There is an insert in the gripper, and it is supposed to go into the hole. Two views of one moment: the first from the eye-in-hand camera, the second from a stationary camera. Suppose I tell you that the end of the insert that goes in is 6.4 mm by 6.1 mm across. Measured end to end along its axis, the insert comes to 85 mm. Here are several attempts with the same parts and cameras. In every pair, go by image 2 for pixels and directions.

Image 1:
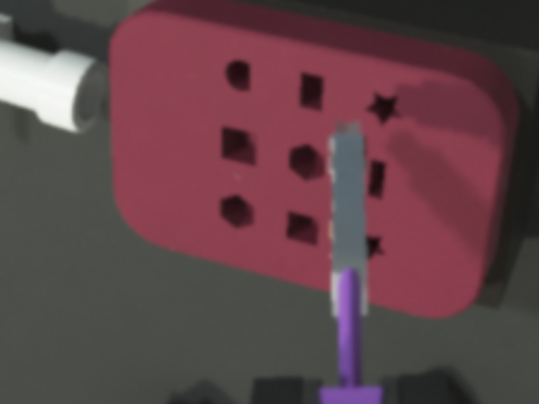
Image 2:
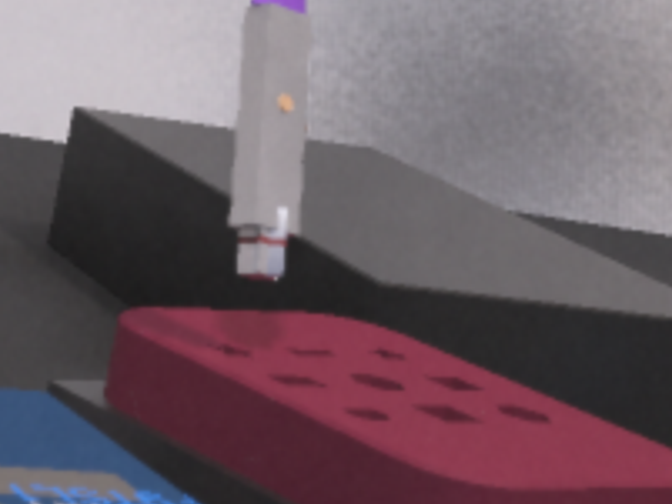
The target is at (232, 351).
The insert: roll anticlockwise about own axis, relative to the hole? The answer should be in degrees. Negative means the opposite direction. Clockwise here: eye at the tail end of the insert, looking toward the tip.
3

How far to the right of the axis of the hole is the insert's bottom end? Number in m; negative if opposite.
0.0018

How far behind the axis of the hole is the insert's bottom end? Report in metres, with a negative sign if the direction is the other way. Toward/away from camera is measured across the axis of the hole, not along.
-0.0022

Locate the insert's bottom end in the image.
(260, 276)

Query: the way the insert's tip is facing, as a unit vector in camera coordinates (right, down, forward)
[-0.09, 0.96, -0.27]

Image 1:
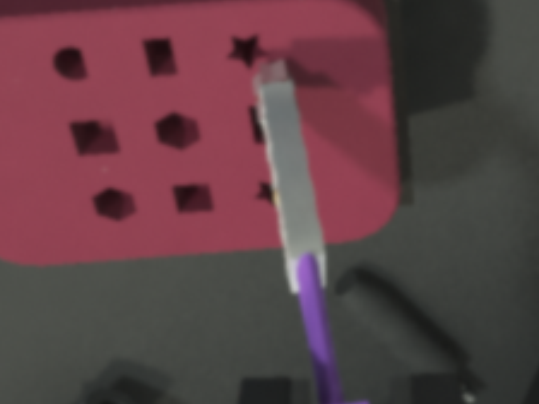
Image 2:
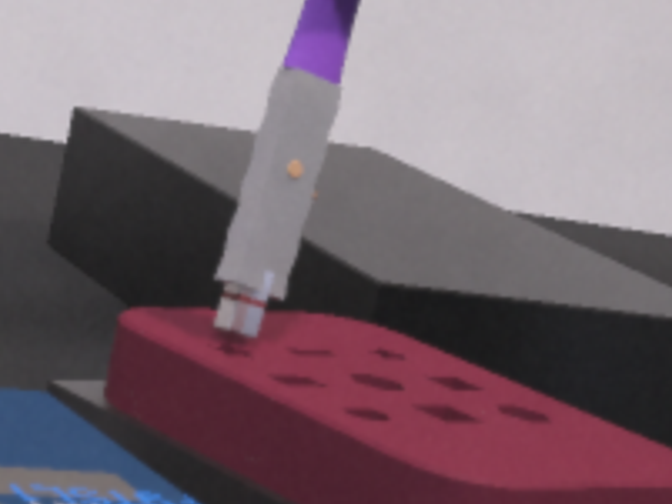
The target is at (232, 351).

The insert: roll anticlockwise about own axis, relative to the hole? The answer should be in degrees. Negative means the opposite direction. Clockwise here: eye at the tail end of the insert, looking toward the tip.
-5

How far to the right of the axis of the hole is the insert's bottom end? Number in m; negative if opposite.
0.0000

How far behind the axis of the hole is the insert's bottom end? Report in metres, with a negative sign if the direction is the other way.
0.0048

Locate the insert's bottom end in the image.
(236, 332)

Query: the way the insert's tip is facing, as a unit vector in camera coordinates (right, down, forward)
[-0.29, 0.94, -0.17]

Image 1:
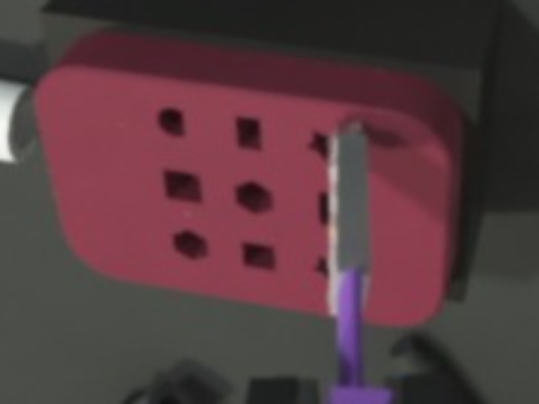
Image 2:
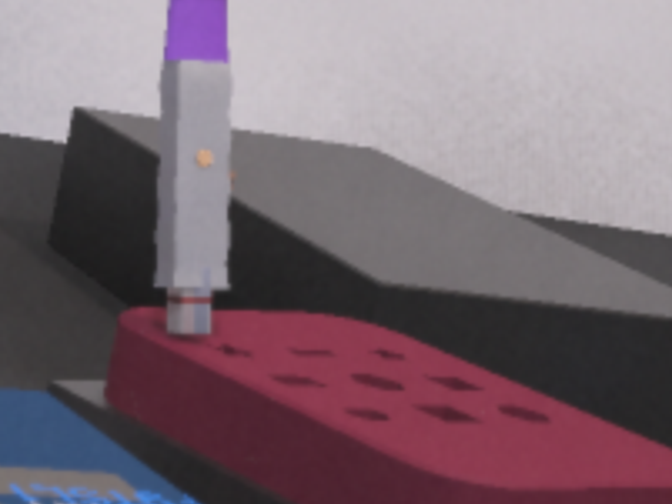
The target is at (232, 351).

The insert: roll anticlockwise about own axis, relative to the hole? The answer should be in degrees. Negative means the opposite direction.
-8

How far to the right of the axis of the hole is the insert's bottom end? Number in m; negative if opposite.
-0.0063

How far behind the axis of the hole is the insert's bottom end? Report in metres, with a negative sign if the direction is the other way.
0.0004

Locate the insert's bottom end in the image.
(190, 333)

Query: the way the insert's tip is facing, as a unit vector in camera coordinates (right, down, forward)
[-0.03, 0.99, -0.11]

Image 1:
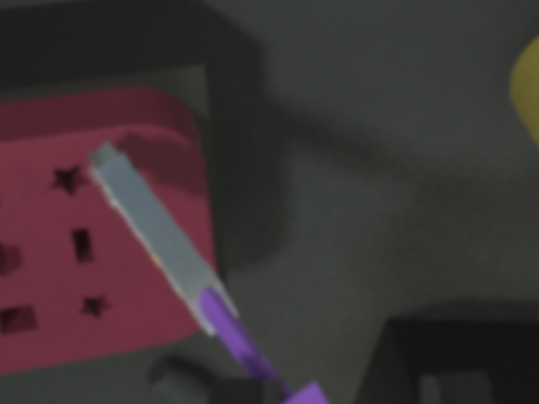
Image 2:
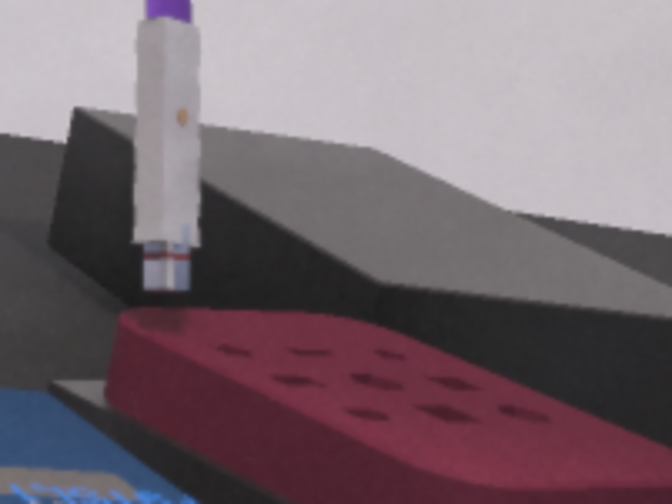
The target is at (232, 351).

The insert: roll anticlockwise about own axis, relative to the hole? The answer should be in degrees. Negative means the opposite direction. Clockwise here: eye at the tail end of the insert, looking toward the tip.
15

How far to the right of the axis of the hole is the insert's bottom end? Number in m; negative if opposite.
-0.0108

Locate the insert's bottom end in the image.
(166, 290)

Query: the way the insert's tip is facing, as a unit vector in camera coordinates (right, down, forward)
[-0.02, 0.98, -0.22]

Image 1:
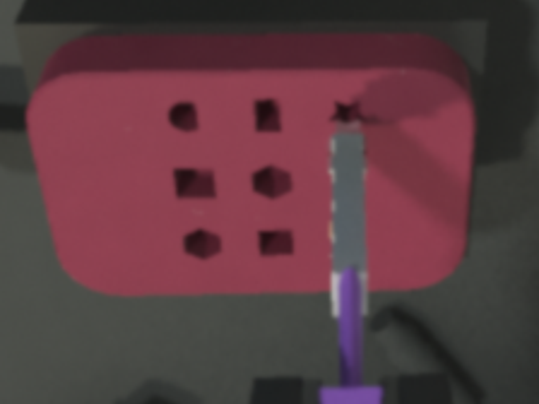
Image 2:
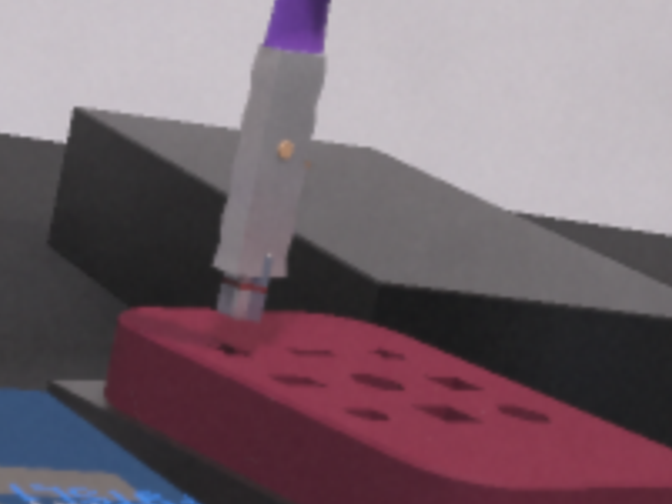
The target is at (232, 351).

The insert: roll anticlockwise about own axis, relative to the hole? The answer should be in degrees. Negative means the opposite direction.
0

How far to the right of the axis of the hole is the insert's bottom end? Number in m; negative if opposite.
0.0000

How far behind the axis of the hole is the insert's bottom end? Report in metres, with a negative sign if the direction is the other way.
0.0000

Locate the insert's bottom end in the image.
(239, 316)

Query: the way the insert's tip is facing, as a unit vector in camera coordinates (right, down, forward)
[-0.18, 0.98, 0.10]

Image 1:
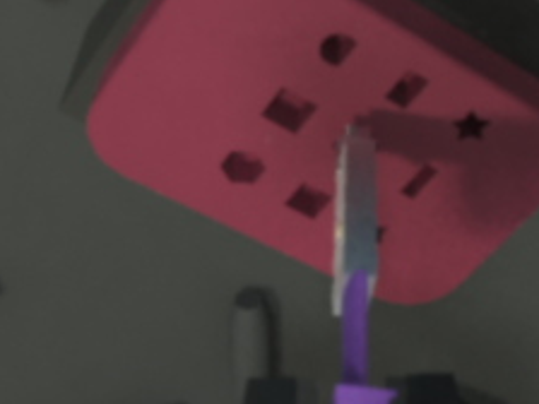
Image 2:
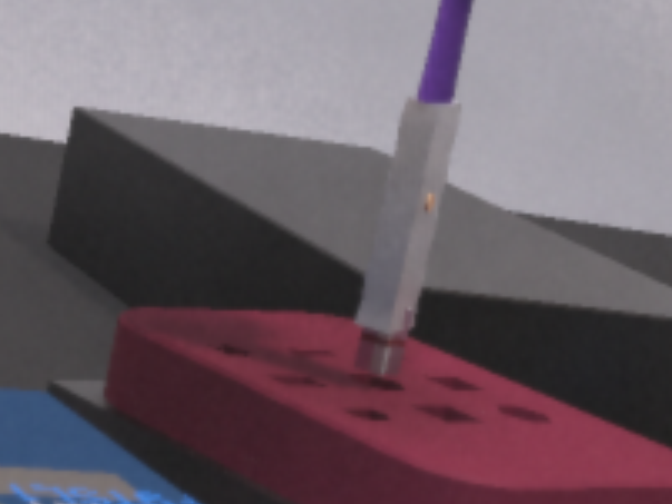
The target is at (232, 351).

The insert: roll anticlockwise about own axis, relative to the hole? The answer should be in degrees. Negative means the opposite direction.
25

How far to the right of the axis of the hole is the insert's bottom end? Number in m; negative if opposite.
0.0196

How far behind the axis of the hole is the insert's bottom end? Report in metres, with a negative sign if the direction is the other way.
-0.0042

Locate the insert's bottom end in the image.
(374, 370)

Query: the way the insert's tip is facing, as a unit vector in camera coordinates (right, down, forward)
[-0.20, 0.97, 0.12]
